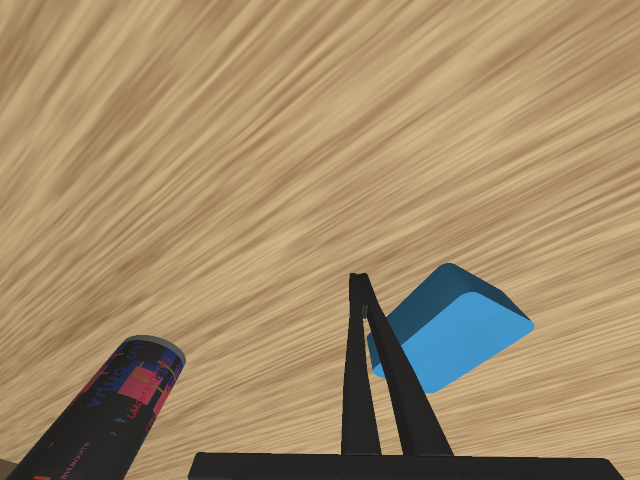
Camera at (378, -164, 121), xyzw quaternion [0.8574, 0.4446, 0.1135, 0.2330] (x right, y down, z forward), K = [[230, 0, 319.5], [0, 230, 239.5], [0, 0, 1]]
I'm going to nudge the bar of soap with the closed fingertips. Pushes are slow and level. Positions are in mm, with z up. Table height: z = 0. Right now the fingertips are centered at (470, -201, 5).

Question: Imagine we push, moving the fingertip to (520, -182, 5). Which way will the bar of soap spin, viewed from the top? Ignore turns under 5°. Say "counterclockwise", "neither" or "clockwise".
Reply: neither

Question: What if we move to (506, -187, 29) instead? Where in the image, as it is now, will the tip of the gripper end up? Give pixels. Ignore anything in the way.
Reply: (414, 334)
